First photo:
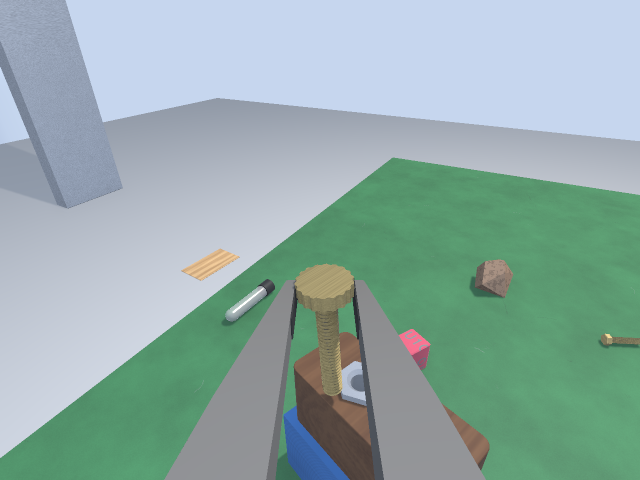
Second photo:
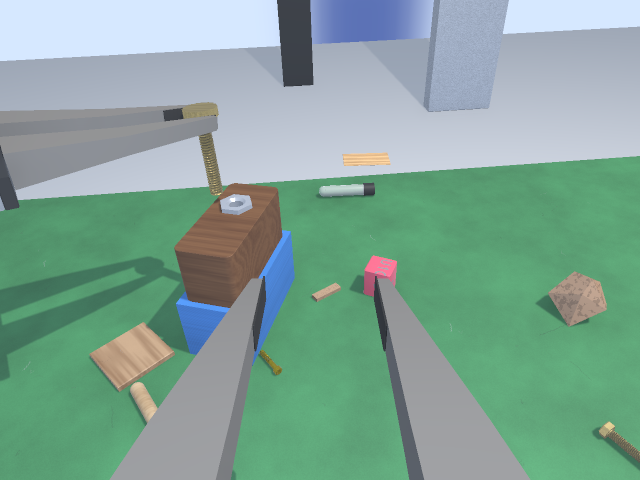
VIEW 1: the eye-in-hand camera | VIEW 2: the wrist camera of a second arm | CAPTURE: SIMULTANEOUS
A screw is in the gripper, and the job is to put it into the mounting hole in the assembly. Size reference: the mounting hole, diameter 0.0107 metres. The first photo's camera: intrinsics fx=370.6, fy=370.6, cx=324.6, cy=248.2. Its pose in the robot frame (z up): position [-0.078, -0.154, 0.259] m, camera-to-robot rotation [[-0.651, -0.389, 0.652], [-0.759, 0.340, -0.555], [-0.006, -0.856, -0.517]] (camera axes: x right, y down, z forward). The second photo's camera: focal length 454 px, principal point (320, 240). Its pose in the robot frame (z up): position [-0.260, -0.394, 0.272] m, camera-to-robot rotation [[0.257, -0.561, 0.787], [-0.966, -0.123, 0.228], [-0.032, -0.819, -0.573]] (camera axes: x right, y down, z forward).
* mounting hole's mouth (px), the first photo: (361, 380)
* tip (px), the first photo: (332, 388)
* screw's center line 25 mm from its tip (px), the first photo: (329, 351)
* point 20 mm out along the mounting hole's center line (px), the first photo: (362, 352)
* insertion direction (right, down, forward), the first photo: [0.01, 0.86, 0.52]
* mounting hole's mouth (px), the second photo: (235, 202)
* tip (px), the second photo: (217, 192)
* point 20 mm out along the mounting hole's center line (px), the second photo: (232, 178)
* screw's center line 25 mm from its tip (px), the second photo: (210, 162)
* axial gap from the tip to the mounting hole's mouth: 4.1 mm
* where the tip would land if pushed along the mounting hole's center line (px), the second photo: (217, 197)
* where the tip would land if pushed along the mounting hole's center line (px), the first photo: (332, 393)
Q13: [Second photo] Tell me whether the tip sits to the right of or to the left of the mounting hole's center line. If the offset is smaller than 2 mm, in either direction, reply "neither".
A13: left
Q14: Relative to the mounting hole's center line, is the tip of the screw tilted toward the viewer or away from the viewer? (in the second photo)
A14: toward
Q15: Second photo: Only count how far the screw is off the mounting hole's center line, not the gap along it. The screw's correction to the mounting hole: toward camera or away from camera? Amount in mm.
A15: Toward camera, 11.2 mm.
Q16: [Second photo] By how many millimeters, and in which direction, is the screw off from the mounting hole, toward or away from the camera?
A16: 11.2 mm away from the camera
